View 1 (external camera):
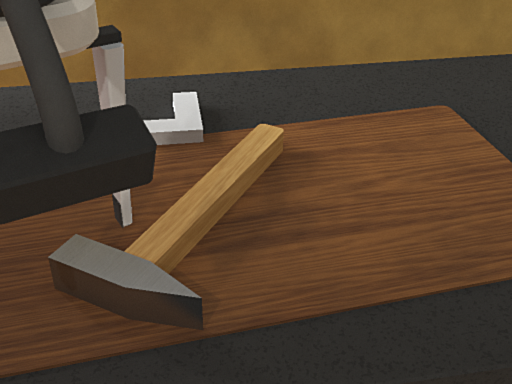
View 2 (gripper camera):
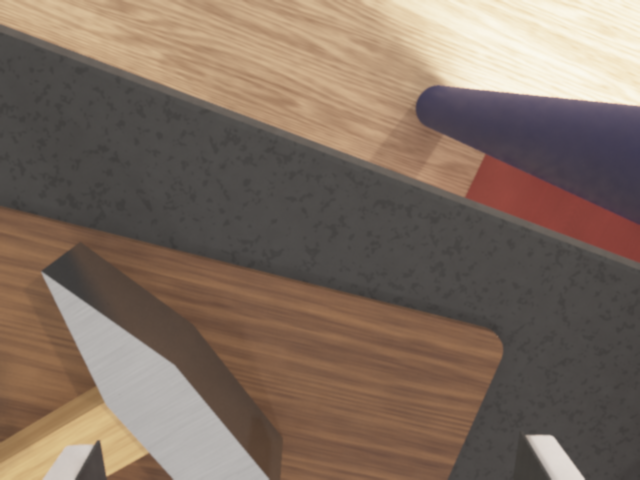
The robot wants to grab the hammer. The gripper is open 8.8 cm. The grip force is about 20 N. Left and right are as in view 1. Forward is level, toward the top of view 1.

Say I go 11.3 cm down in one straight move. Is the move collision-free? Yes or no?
No
